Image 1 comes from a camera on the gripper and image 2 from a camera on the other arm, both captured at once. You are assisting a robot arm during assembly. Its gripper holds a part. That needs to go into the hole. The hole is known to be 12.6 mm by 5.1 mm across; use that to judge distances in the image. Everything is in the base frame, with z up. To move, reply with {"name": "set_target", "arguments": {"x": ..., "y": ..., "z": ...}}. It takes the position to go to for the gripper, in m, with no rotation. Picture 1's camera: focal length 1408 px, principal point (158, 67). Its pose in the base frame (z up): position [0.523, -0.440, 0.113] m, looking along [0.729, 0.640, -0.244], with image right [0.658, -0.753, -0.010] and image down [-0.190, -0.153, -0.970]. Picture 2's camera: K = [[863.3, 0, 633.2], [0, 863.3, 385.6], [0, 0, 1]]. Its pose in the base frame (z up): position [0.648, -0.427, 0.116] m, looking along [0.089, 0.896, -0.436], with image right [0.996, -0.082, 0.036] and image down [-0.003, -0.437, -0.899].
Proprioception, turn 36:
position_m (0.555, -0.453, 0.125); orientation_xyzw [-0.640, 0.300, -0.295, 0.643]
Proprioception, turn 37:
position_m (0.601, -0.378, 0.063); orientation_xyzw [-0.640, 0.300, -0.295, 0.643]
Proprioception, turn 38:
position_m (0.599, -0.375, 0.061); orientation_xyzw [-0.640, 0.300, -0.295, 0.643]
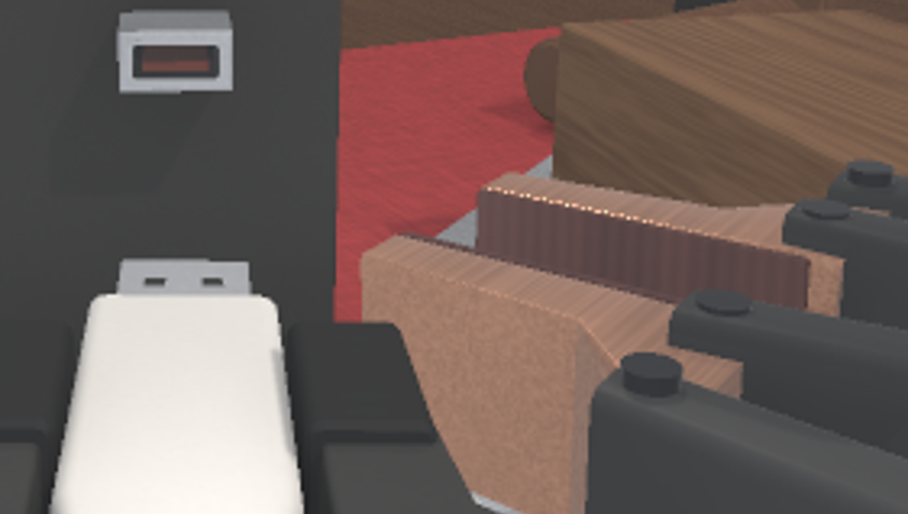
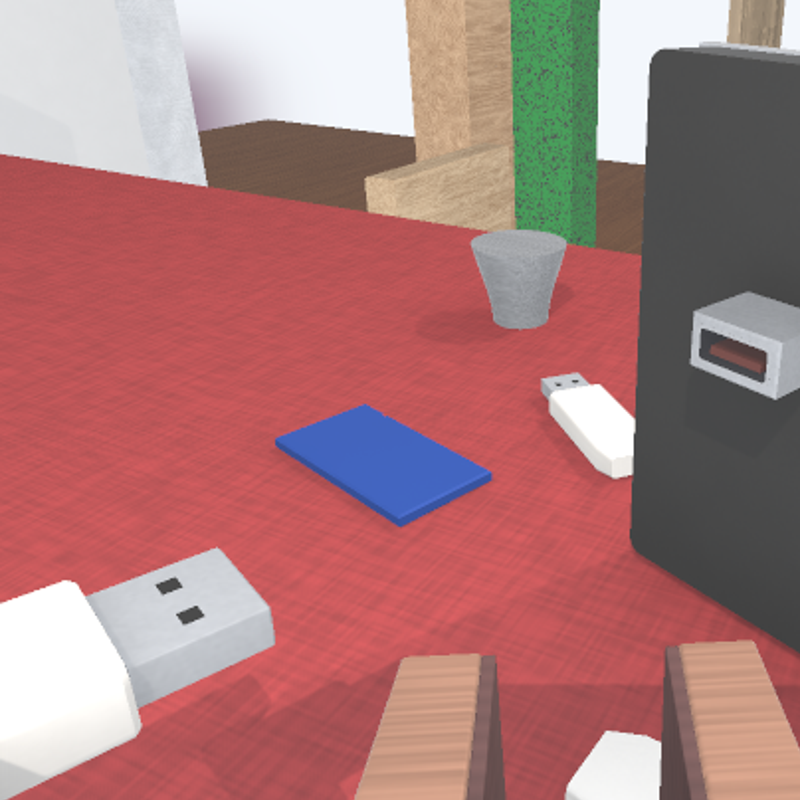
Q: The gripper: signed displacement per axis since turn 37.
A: (-0.002, 0.003, -0.002)
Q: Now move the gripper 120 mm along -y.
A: {"name": "set_target", "arguments": {"x": 0.599, "y": -0.495, "z": 0.061}}
